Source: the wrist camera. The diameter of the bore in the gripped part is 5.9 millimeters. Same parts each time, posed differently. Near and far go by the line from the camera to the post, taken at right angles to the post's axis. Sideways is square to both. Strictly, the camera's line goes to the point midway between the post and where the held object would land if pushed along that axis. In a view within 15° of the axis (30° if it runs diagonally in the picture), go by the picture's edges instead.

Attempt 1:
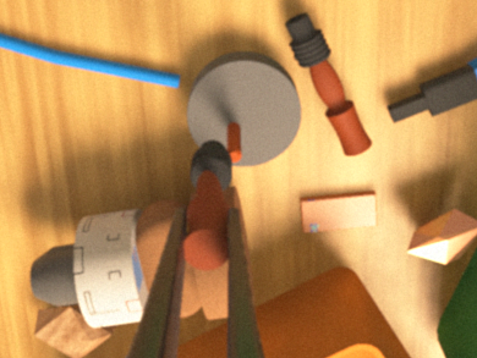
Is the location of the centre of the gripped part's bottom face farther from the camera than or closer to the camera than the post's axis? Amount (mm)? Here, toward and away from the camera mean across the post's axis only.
2 mm closer
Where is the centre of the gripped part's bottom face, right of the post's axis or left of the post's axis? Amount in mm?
8 mm left
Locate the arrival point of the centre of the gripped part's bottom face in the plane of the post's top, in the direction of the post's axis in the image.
[212, 151]
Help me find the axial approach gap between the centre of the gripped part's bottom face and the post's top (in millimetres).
1

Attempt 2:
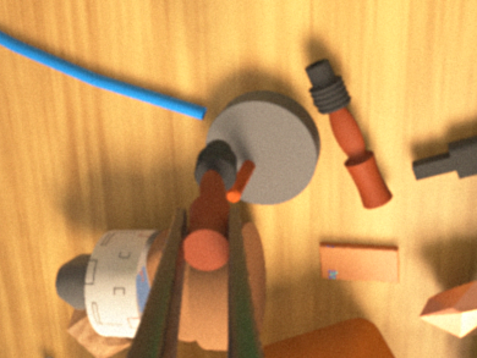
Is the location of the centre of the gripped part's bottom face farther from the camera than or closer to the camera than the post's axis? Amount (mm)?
14 mm closer
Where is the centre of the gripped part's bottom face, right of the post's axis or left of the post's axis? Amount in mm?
13 mm left
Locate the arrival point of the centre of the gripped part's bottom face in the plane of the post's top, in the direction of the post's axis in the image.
[219, 150]
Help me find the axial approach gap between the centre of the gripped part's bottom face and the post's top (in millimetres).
1

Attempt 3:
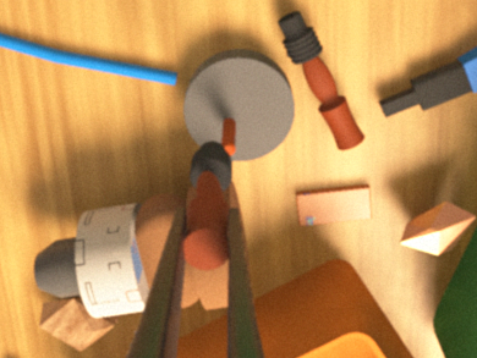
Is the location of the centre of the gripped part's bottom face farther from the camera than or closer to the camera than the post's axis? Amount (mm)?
3 mm closer
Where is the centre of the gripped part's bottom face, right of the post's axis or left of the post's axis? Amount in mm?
6 mm left
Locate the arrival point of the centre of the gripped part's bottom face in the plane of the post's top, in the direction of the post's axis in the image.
[213, 142]
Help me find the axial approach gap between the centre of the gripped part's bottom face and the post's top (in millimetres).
9

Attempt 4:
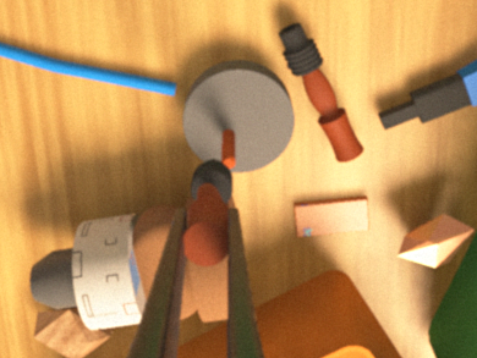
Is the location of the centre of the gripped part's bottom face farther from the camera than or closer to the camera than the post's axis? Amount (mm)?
0 mm
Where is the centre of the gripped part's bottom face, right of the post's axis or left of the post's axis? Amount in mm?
5 mm left
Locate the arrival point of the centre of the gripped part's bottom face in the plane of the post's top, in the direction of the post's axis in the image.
[213, 163]
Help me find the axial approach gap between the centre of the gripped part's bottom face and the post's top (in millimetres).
7

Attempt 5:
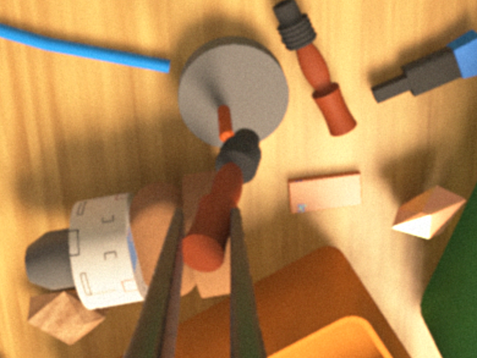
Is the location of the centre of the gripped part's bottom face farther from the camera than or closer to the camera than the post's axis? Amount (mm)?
3 mm closer
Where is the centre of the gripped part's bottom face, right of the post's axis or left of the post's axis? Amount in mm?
7 mm right
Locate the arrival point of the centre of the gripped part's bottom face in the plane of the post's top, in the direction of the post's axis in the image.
[244, 127]
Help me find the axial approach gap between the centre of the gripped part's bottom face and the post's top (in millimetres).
12

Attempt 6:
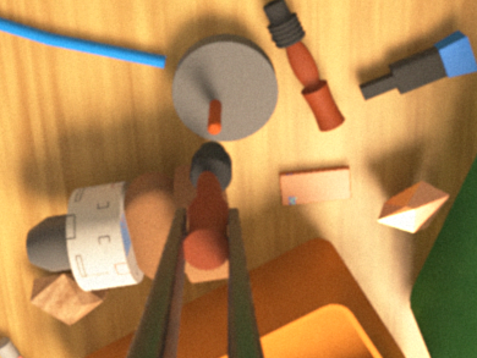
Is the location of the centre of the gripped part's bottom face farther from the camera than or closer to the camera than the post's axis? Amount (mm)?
0 mm
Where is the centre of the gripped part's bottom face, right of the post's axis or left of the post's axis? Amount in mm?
0 mm
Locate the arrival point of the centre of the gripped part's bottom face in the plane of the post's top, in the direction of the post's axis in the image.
[214, 128]
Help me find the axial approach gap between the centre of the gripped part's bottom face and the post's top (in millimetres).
23

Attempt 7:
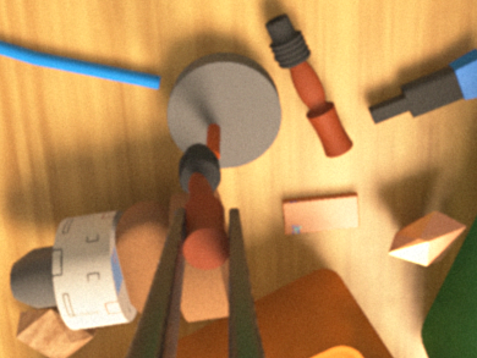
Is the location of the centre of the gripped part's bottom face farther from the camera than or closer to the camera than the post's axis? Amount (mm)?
1 mm closer
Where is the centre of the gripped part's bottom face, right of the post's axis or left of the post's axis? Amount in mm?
5 mm left
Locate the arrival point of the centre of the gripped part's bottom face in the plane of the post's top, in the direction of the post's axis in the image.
[198, 154]
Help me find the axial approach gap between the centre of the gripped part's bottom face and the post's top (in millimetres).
1

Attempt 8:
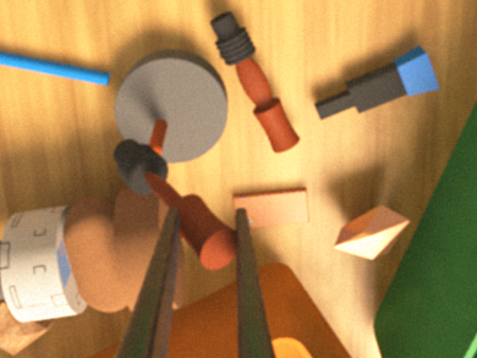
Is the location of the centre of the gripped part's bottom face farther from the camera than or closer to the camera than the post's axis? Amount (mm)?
4 mm closer
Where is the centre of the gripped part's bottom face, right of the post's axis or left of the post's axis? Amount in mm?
10 mm left
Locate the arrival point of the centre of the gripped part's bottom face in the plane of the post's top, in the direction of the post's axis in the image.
[131, 136]
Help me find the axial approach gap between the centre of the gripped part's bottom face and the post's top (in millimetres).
13
